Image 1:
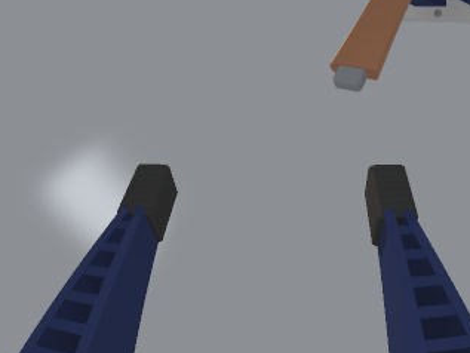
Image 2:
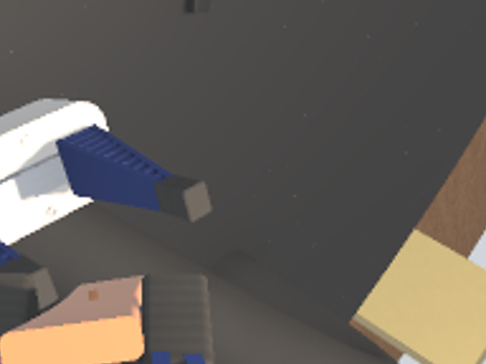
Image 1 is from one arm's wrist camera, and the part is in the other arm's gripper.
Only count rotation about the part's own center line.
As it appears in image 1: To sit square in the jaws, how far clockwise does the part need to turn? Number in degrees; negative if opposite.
-9
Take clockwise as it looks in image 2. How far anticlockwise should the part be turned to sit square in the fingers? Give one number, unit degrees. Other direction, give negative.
-9
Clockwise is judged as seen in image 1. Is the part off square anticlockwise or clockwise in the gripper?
Clockwise
